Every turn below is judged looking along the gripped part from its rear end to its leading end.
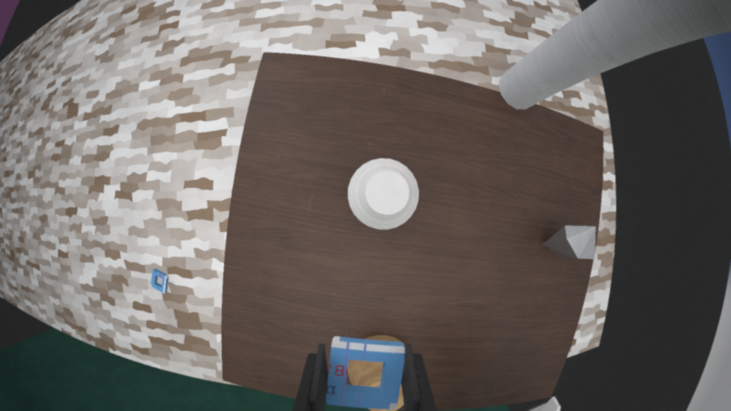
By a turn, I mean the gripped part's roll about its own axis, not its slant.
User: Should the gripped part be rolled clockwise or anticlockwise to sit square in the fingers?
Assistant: Anticlockwise
